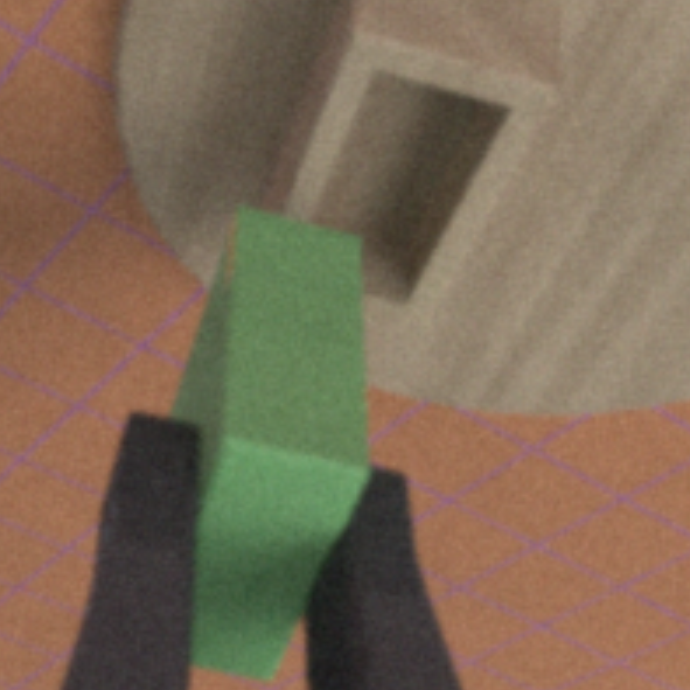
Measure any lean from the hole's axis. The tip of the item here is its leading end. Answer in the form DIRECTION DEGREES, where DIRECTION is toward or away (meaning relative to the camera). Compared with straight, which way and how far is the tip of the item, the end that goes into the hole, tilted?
away 13

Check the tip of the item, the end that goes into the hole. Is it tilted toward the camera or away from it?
Away from it

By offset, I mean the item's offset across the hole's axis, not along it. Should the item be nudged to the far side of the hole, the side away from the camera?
No

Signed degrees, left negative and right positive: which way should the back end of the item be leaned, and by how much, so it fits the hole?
-4°

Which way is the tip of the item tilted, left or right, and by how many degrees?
Left, 4 degrees

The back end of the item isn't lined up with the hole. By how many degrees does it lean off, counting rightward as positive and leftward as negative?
+4°

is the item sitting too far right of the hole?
no

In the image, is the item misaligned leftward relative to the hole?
Yes
